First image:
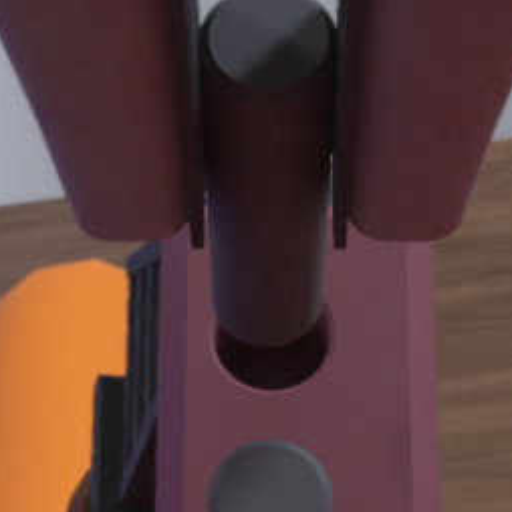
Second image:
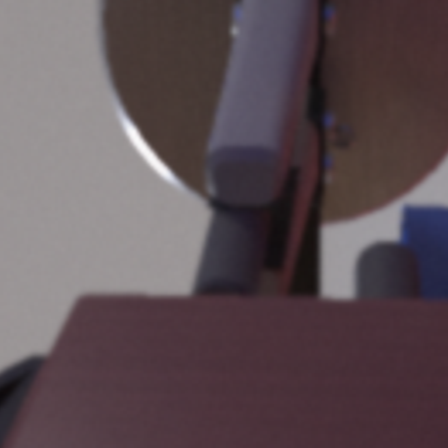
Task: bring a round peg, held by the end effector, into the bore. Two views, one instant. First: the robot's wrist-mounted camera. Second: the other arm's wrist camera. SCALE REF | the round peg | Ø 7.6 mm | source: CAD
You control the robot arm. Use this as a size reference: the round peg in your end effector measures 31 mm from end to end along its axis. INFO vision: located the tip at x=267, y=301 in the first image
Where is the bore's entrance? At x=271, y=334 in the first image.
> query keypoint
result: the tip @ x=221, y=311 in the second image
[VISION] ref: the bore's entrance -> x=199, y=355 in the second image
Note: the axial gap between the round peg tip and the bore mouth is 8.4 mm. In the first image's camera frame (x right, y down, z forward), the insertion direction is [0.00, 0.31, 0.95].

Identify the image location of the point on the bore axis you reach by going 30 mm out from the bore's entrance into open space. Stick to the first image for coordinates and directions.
x=269, y=118
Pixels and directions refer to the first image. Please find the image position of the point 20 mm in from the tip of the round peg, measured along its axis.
x=268, y=144
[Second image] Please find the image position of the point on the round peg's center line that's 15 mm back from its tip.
x=234, y=249
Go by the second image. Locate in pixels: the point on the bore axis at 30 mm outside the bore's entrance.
x=233, y=226
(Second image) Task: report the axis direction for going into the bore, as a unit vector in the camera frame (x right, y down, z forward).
[-0.08, 0.62, -0.78]
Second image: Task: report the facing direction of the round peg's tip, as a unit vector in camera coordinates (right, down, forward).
[-0.05, 0.62, -0.79]
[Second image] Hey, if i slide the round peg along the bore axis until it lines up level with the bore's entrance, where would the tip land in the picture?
x=211, y=353
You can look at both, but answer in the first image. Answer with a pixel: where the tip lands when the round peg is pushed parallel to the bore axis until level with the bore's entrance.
x=268, y=350
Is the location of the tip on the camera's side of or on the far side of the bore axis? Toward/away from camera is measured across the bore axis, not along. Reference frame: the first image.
camera's side
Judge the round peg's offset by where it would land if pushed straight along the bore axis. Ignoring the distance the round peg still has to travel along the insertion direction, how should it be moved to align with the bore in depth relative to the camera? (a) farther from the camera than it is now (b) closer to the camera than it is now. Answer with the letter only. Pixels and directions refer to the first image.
a
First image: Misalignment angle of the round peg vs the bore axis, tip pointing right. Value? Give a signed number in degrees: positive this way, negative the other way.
0
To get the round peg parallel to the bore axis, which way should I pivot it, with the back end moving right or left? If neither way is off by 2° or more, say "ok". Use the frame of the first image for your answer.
ok
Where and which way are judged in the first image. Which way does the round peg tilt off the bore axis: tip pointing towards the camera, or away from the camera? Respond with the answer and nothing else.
towards
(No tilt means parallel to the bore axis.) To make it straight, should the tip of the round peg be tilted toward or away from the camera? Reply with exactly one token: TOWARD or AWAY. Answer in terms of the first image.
AWAY
